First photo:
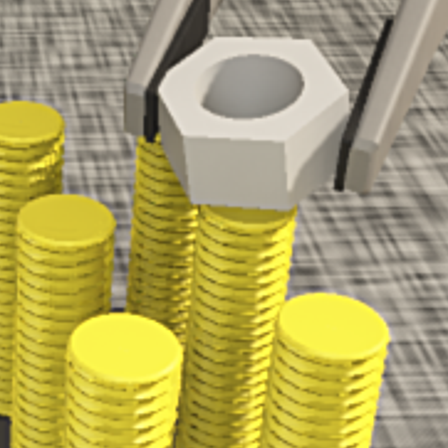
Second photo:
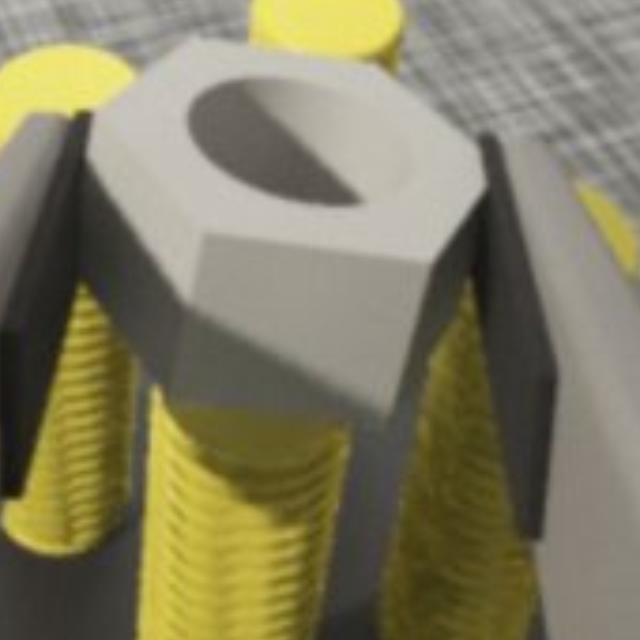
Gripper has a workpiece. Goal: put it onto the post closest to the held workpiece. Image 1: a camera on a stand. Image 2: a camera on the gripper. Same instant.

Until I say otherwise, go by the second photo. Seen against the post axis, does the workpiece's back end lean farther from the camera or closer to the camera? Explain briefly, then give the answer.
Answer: Leading end at (263, 293)
10 mm back along its center line: (284, 203)
If it were straight, that would be at (272, 218)
The difference has a component of 19.0 px farther from the camera
At about 8.31 px/mm, that's 19.0 / 8.31 = 2.3 mm
Its back end leans asin(2.3 / 10) = 13° that way, so its leading end points closer to the camera
Answer: Farther

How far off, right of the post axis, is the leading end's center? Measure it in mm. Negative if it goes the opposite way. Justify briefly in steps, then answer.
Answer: Leading end at (263, 293), post at (256, 369)
Gap along the axis ≈ 10.7 mm
Pushed straight on, it lands at (254, 368)
Its miss has a component of 2.4 px left
Scale that way ≈ 10.37 px/mm
Offset = 2.4 / 10.37 = 0.2 mm
Answer: -0.2

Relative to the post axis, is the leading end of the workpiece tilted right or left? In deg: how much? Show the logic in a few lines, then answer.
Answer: Leading end at (263, 293)
10 mm back along its center line: (284, 203)
If it were straight, that would be at (272, 218)
The difference has a component of 10.6 px right
At about 11.13 px/mm, that's 10.6 / 11.13 = 1.0 mm
Its back end leans asin(1.0 / 10) = 6° that way, so its leading end points left
Answer: 6° left
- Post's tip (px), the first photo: (247, 200)
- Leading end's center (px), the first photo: (254, 154)
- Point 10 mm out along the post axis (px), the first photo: (252, 157)
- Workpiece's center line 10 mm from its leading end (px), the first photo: (250, 115)
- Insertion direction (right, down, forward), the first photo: [0.00, 0.88, 0.48]
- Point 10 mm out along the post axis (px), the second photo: (265, 299)
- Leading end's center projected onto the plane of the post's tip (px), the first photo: (248, 201)
